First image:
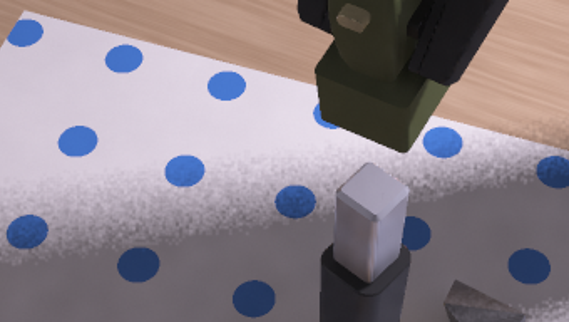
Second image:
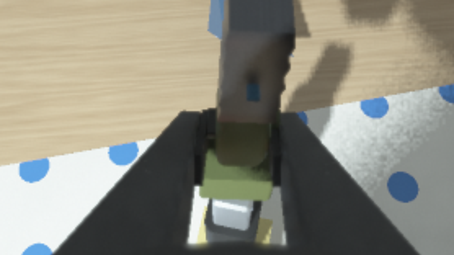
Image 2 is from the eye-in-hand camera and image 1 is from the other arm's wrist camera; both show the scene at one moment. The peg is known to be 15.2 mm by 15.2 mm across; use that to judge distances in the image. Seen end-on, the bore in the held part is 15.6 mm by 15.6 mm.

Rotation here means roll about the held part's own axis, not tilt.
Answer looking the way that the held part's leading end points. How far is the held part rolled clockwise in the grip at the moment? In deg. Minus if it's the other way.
-0.3

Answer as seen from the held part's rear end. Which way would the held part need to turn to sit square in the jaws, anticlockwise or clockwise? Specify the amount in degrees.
Clockwise, 0.3°
